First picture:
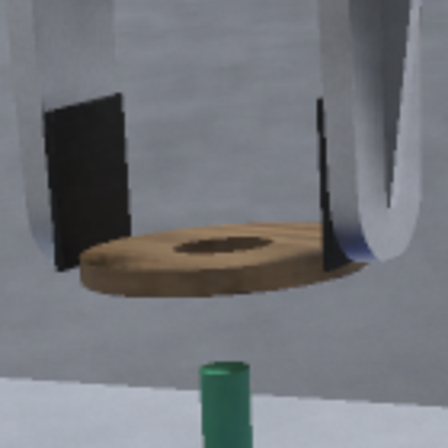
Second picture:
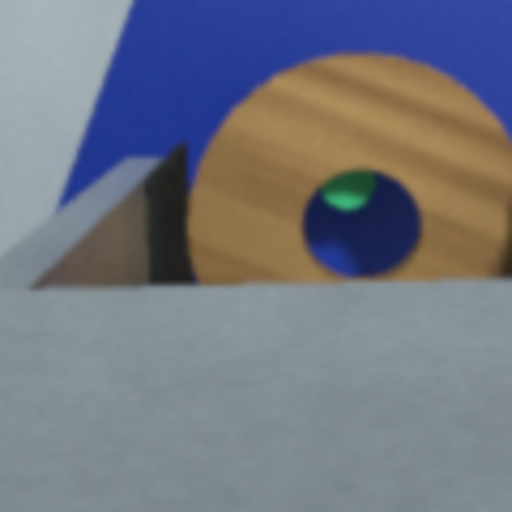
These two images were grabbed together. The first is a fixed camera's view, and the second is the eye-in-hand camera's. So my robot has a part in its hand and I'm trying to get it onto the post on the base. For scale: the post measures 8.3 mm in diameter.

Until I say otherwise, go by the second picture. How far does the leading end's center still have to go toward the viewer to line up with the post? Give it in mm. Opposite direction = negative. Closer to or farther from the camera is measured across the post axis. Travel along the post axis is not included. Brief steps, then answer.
The second picture: leading end at (361, 220), post at (347, 181)
The first picture: leading end at (223, 272), post at (224, 367)
Let g be the gap along the axis, d the offset away from the second picture's camera, and s the offset to the right in the second picture
s ≈ 1.2 mm
In the second picture it looks 5.6 mm out along the axis: 0.26 g + 0.96 d - 0.01 s = 5.6
In the first picture it looks 15.7 mm out along the axis: 0.96 g - 0.25 d - 0.09 s = 15.7
Solving: g = 16.8 mm, d = 1.3 mm
Answer: 1.3
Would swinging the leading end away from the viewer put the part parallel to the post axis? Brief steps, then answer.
If it were straight, the part would be seen about 17° from end-on
It's seen about 13° from end-on
Its back end leans 17 - 13 = 4° toward the viewer, so its leading end points away from the viewer
Answer: no
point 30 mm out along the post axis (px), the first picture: (215, 190)
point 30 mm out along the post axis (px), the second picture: (356, 242)
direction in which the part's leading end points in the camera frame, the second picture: [-0.03, -0.15, 0.99]
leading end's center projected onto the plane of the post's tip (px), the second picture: (356, 188)
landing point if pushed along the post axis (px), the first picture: (228, 370)
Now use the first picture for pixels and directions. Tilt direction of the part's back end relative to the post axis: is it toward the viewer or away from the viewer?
away
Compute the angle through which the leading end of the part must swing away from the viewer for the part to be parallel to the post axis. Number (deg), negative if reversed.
4
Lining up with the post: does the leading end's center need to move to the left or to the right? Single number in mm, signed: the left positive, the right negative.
0.6
